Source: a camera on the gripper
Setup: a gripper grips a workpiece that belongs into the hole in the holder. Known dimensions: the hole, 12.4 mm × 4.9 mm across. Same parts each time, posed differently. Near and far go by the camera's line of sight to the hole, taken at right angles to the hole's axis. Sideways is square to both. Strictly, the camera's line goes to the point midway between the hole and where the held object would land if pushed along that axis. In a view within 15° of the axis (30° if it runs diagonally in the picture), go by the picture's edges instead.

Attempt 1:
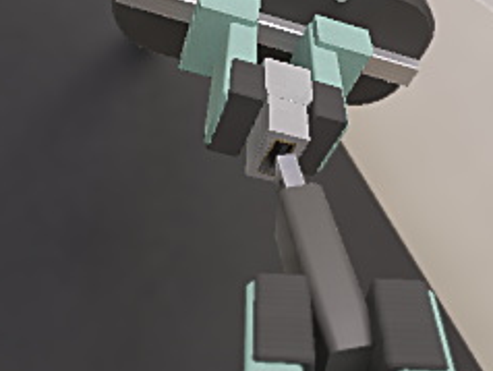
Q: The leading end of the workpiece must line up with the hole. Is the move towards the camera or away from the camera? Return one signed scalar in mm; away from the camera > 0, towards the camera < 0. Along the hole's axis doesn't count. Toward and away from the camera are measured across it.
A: 3

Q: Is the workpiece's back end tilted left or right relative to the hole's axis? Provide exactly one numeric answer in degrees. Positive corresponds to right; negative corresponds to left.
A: 12

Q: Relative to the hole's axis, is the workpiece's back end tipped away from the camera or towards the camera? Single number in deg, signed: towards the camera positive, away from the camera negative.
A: 0

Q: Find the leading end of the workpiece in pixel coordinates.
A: (284, 171)

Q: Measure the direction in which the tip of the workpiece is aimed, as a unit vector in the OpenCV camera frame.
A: [-0.17, -0.61, 0.78]

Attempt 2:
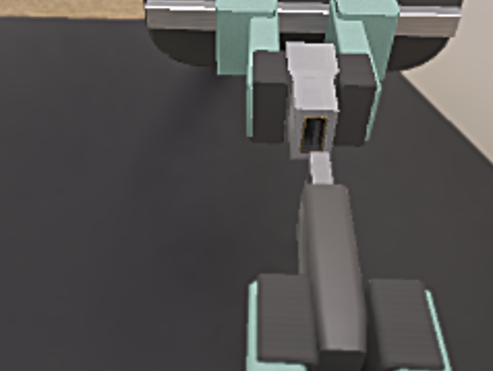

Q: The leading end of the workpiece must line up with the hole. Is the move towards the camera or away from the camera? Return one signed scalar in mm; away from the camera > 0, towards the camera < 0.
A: 0

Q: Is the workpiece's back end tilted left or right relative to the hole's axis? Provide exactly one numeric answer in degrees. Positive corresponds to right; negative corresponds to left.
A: 0

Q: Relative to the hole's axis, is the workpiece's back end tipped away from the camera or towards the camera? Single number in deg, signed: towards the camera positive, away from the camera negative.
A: 0

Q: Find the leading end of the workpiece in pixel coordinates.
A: (316, 168)

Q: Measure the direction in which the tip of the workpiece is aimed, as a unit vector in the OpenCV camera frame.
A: [0.05, -0.63, 0.78]

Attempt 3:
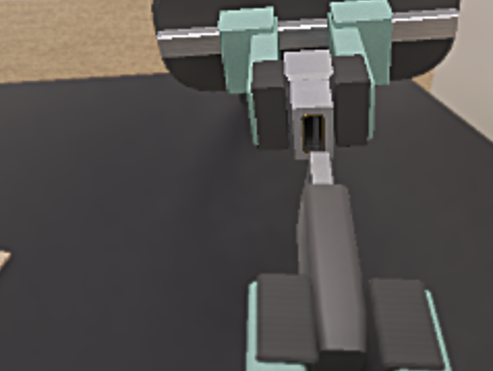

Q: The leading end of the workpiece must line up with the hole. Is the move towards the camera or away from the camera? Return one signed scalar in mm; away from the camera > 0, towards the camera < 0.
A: 2

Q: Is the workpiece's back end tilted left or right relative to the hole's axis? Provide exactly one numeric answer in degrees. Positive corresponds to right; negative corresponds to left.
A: 0

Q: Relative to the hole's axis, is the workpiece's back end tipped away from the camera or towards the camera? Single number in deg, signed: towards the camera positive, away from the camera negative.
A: -6

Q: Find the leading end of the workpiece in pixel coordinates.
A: (316, 168)

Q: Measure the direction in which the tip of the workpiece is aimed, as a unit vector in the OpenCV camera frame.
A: [0.05, -0.63, 0.78]

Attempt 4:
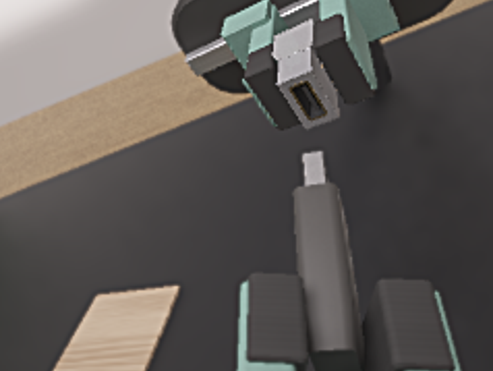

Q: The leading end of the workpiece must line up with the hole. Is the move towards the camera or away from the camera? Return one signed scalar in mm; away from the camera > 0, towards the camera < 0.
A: -1

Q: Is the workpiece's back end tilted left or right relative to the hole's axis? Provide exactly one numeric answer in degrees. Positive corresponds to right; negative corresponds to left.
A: 3

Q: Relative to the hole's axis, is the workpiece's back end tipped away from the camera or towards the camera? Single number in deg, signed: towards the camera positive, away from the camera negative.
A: -5

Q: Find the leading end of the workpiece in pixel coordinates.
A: (316, 168)

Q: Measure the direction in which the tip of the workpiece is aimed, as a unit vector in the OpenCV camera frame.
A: [0.05, -0.63, 0.78]

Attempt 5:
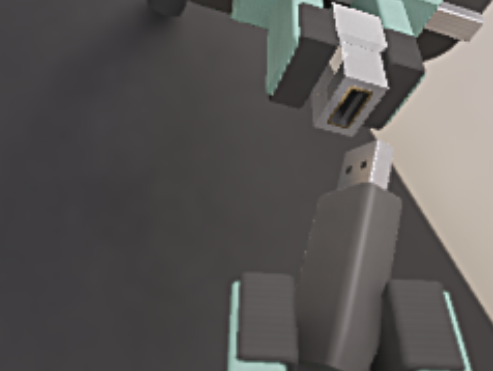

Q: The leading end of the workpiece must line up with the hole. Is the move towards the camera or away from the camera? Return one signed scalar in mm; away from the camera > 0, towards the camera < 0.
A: -3

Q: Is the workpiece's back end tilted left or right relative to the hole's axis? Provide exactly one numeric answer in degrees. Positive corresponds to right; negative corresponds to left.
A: -18

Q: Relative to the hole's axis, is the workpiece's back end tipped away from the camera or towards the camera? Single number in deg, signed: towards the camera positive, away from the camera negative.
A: -9

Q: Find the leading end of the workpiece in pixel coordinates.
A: (368, 149)

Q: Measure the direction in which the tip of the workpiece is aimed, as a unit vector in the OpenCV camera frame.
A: [0.32, -0.79, 0.52]

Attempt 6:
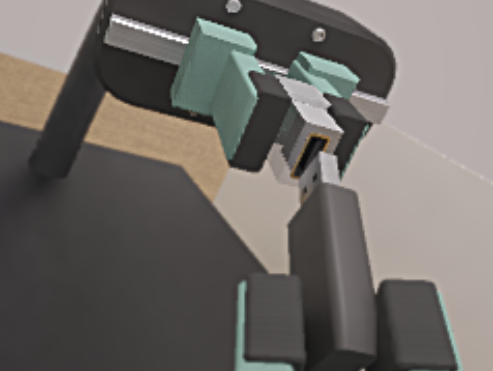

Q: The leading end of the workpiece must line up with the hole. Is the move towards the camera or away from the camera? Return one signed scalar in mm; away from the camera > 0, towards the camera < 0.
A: 0

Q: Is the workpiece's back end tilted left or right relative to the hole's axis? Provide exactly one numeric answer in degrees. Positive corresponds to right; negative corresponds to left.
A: -19

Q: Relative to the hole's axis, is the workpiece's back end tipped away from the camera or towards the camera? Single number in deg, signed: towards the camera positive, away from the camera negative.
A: -8

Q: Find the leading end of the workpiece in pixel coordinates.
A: (316, 168)

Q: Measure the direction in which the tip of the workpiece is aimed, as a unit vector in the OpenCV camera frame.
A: [0.05, -0.63, 0.78]
